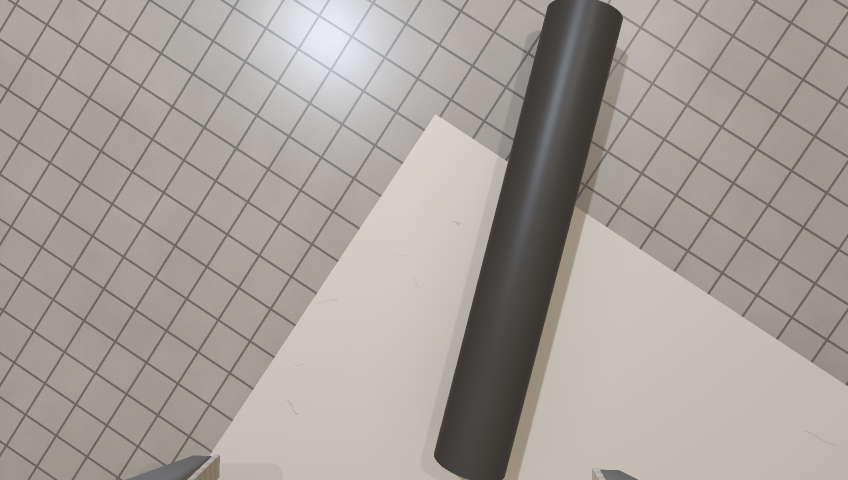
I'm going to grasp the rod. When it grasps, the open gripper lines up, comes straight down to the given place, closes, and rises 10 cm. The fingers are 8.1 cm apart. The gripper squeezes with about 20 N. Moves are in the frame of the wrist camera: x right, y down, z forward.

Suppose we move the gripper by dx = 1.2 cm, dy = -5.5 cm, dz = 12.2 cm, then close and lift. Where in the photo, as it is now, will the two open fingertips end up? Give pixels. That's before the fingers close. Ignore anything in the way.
(349, 229) and (533, 231)

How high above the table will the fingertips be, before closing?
2.0 cm

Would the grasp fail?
Yes

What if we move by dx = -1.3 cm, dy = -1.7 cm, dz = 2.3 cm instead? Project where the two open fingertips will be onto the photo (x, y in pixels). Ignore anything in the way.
(203, 363) and (513, 371)

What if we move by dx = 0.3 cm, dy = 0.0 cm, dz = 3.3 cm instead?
(274, 416) and (565, 425)

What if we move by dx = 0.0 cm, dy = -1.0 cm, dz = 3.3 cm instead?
(263, 382) and (554, 390)

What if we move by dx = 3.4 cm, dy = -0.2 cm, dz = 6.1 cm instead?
(389, 383) and (637, 390)

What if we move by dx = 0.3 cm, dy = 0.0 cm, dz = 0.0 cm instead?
(233, 465) and (605, 478)
